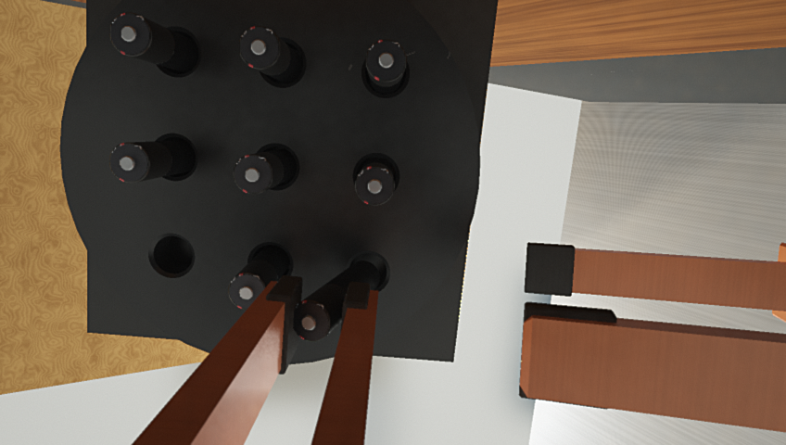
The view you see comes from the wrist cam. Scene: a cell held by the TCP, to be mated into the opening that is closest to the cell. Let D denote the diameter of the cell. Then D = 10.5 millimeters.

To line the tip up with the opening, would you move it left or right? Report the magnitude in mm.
1 mm right
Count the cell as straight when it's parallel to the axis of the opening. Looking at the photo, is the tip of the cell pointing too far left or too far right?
It's pointing too far right.
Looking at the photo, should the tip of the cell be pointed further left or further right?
It should be pointed further left.
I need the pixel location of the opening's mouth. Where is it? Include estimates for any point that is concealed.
(367, 272)
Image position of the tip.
(364, 276)
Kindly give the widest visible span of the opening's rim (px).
38
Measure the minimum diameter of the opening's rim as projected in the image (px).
37
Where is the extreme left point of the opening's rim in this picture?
(348, 270)
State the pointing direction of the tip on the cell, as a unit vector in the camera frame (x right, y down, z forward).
[0.24, -0.15, 0.96]
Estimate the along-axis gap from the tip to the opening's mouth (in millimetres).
4
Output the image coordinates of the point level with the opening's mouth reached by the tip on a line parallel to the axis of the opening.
(364, 272)
